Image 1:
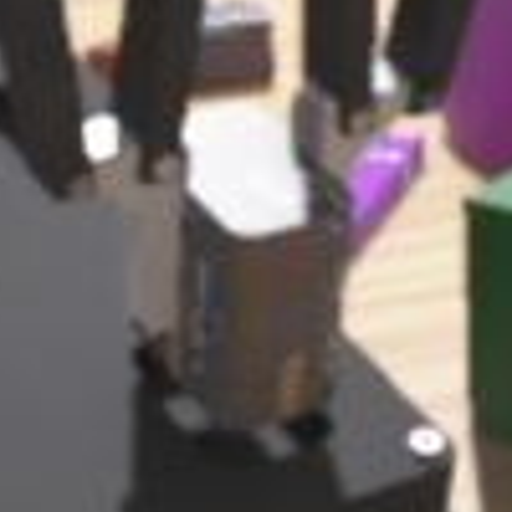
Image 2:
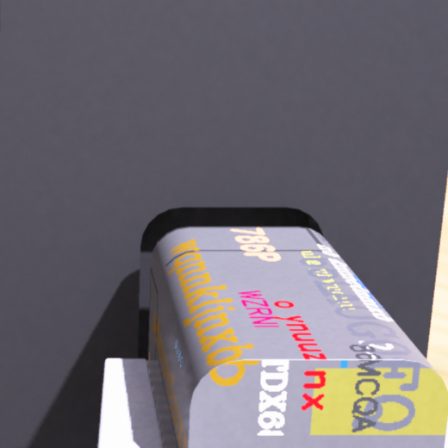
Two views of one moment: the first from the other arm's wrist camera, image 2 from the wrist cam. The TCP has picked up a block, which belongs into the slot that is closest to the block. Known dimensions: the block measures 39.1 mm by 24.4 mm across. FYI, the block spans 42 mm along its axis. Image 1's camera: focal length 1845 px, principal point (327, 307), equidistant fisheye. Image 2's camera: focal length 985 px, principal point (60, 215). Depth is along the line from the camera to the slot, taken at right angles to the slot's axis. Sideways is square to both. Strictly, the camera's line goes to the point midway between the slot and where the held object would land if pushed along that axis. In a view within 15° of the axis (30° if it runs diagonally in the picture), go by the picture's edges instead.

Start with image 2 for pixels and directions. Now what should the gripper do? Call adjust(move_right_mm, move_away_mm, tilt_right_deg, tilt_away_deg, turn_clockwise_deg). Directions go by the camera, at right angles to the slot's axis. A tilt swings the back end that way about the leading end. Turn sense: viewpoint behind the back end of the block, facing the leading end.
adjust(-0.1, 0.2, 0, 0, 0)
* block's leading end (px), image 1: (231, 359)
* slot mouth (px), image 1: (230, 390)
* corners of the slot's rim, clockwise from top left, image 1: (118, 348), (237, 314), (346, 434), (221, 475)
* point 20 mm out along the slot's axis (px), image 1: (236, 303)
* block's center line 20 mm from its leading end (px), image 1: (238, 269)
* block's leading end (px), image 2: (235, 361)
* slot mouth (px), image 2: (227, 341)
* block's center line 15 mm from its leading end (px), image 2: (256, 412)
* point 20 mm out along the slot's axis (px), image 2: (252, 405)
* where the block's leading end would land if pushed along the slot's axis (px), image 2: (227, 340)
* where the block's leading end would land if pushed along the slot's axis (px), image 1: (229, 390)
